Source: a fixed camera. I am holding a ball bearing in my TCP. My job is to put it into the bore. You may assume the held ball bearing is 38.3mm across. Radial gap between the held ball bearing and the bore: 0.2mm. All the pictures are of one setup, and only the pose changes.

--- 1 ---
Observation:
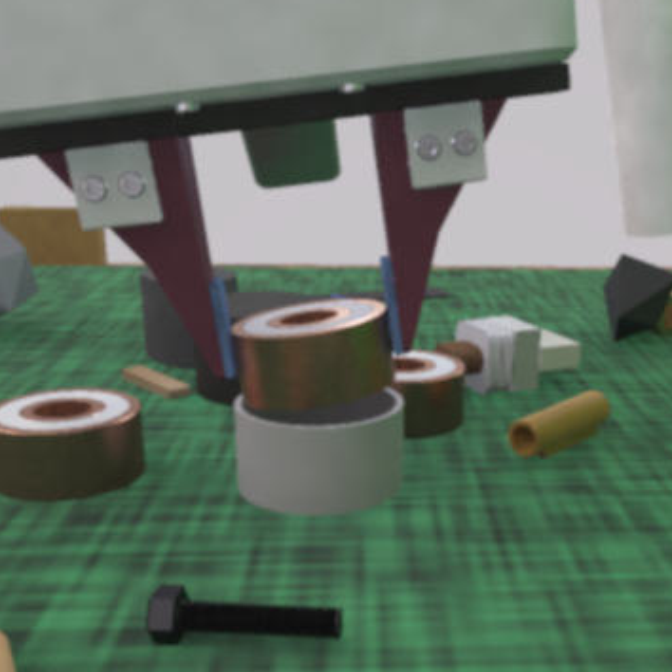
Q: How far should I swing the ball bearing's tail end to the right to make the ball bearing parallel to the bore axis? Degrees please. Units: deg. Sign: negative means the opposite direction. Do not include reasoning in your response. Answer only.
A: 7.9

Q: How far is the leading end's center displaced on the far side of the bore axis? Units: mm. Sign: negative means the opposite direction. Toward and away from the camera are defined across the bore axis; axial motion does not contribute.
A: 0

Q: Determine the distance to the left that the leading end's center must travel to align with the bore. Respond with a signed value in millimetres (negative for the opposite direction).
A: 0

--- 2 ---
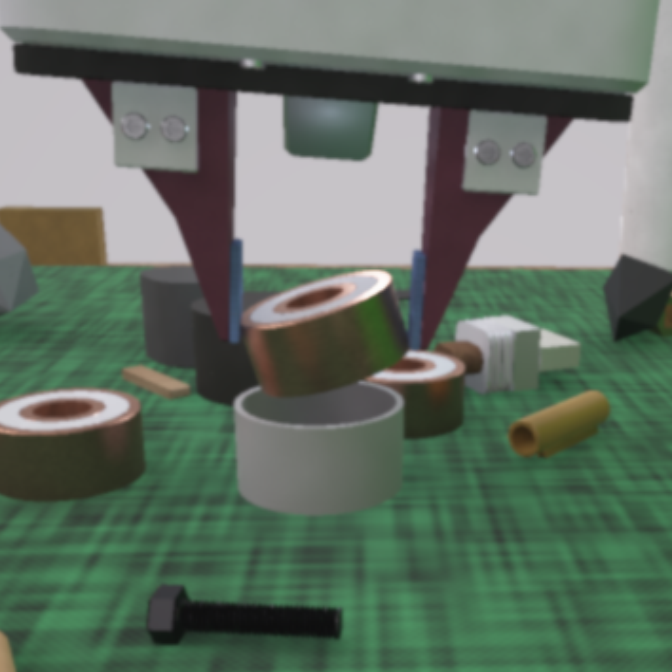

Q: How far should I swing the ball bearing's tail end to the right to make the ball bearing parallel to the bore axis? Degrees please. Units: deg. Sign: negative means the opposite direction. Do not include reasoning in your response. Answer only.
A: 15.9

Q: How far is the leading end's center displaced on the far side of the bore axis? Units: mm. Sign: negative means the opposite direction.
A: -1

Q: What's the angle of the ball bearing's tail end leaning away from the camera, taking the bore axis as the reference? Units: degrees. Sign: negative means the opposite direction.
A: -2.0

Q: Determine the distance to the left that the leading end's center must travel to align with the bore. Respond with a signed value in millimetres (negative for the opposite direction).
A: 4

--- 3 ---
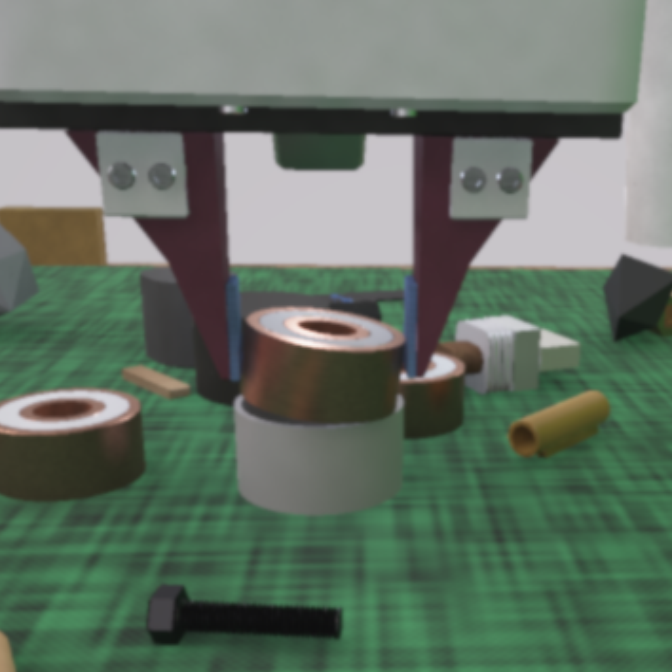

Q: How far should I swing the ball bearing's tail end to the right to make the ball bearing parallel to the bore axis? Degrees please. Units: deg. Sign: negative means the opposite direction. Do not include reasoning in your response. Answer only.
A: -7.5

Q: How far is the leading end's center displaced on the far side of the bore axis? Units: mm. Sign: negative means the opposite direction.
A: -5

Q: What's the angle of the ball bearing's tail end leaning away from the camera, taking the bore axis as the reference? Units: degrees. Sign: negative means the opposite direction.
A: -1.0

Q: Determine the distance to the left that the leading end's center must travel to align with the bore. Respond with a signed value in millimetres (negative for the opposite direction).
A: 0

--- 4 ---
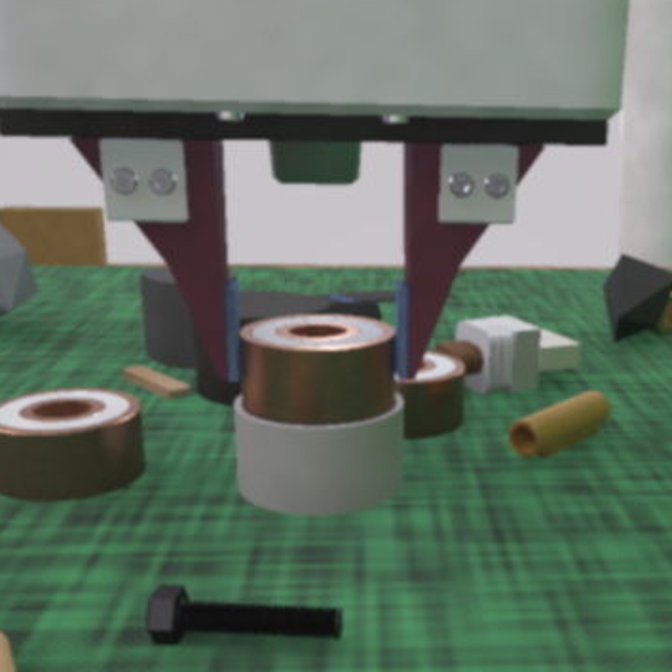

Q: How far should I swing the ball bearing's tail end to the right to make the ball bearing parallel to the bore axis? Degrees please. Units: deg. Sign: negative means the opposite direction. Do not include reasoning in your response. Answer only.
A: 0.0

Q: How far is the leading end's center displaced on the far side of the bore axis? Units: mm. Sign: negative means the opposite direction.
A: 0

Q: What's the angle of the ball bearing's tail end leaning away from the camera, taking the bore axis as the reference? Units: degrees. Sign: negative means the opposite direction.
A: 0.0

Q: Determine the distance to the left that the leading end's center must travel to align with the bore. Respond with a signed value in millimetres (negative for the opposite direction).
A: 0
